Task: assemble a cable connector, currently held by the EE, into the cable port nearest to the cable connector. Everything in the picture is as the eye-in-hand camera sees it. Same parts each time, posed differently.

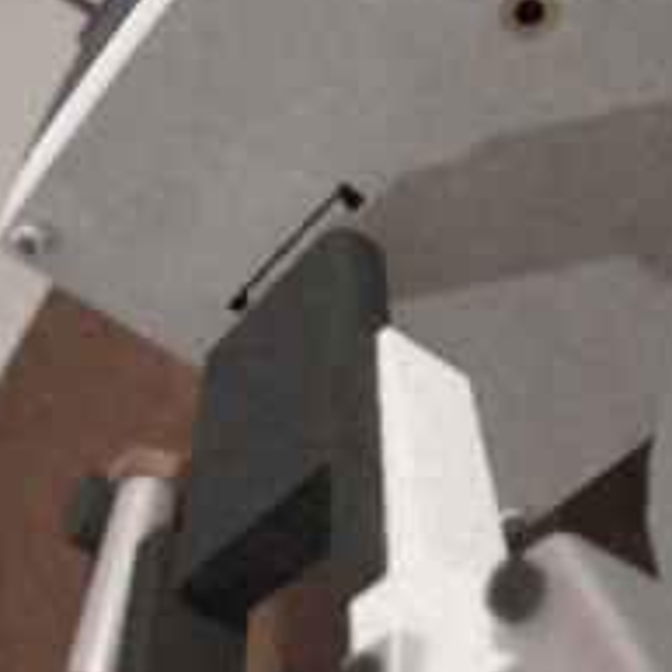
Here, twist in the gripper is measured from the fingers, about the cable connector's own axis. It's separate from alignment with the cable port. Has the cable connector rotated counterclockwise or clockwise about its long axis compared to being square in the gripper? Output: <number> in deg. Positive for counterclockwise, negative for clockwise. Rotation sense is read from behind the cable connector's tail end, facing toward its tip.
0
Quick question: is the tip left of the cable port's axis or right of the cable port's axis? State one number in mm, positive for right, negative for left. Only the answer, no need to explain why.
0.0
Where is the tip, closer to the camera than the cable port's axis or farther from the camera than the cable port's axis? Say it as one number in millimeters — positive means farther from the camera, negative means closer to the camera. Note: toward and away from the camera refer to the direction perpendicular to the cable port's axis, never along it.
0.0
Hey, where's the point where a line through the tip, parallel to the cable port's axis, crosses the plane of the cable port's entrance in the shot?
(293, 254)
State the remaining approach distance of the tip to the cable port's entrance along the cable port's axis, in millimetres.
5.4 mm

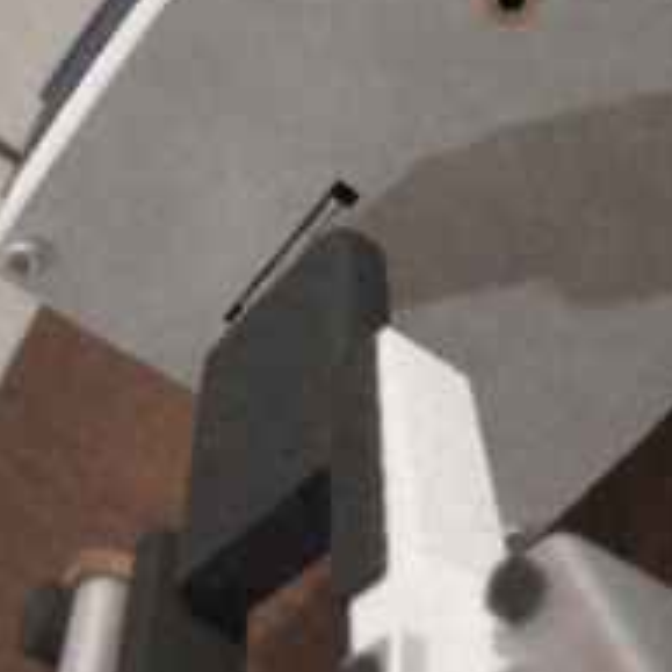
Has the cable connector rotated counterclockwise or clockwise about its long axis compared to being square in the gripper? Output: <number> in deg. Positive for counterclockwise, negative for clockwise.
0
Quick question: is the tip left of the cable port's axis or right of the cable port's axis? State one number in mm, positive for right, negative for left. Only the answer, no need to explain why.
0.0
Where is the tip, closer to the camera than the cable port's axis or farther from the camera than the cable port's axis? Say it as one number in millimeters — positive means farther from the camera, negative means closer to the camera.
0.0
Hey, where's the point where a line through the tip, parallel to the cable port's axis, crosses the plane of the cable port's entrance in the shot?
(290, 259)
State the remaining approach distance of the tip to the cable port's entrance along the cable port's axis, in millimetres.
5.3 mm

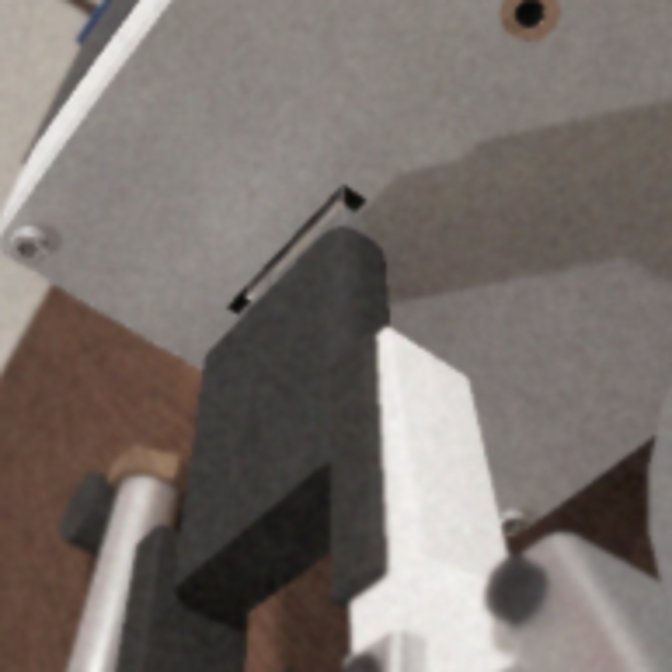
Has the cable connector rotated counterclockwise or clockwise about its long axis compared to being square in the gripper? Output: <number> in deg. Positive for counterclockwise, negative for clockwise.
0
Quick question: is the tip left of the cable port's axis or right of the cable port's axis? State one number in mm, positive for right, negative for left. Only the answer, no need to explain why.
0.0
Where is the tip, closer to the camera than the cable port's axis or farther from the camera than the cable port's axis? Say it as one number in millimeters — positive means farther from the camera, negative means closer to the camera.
0.0
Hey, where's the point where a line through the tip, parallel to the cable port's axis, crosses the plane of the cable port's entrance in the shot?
(293, 256)
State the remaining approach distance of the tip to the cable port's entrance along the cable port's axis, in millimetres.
5.0 mm

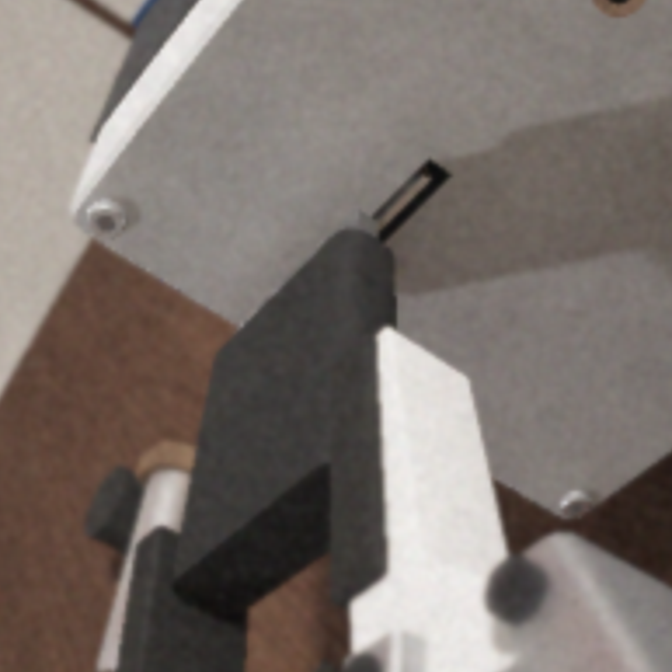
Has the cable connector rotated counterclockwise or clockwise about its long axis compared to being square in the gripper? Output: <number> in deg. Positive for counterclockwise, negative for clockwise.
0
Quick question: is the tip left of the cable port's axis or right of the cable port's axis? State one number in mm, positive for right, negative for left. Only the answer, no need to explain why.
-10.7
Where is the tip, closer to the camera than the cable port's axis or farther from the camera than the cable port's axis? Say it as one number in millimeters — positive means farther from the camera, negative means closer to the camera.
3.2
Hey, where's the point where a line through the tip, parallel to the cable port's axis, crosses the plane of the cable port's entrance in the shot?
(305, 249)
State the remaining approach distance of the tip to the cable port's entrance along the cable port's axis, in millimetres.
6.9 mm

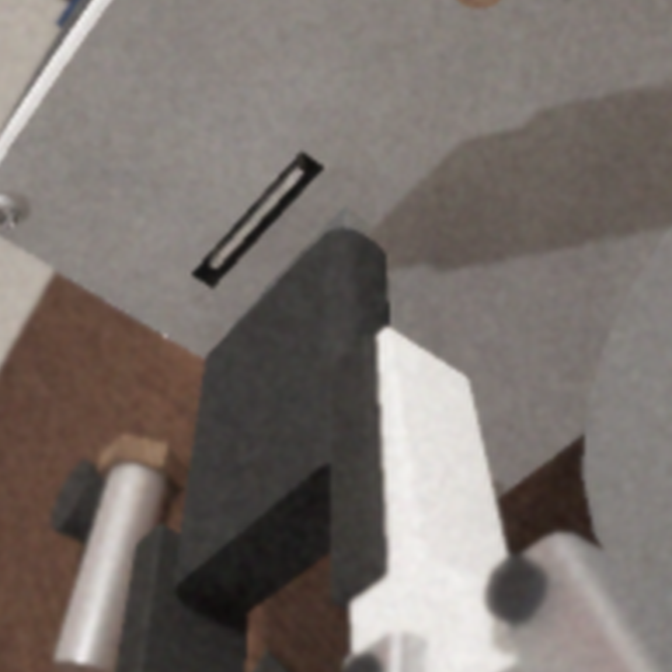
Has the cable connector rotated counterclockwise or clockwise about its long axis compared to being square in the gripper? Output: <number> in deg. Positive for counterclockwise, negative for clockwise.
0
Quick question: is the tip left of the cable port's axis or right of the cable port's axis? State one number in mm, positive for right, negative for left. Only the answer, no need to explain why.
6.4
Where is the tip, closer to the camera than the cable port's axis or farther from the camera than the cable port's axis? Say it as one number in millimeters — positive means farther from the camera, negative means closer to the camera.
1.5
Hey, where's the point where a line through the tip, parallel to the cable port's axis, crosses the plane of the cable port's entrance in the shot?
(295, 234)
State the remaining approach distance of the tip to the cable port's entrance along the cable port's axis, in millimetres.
10.9 mm

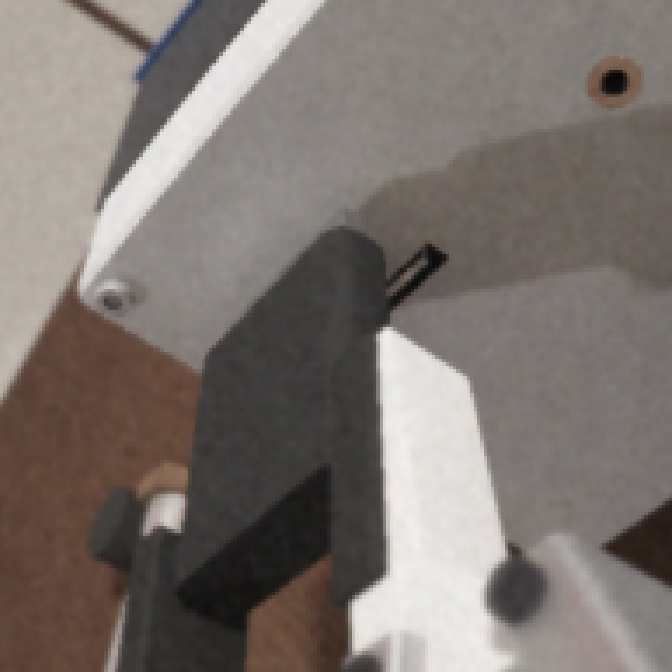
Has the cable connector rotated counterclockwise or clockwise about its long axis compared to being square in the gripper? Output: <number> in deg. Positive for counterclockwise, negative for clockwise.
0
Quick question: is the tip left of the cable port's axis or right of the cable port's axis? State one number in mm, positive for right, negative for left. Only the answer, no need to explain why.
-12.4
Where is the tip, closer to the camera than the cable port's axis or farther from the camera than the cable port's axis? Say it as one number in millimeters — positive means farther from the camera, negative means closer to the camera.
-9.2
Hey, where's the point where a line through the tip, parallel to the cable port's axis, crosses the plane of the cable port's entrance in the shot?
(293, 261)
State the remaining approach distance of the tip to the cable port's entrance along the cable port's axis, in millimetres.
3.7 mm
